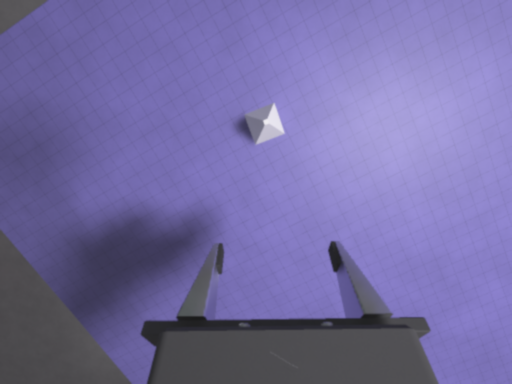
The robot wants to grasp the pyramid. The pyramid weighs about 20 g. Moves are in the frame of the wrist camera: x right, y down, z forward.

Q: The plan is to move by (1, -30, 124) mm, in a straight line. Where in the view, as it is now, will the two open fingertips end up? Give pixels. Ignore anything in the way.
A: (239, 194) and (295, 193)

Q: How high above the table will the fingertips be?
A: 15 mm

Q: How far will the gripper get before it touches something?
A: All the way
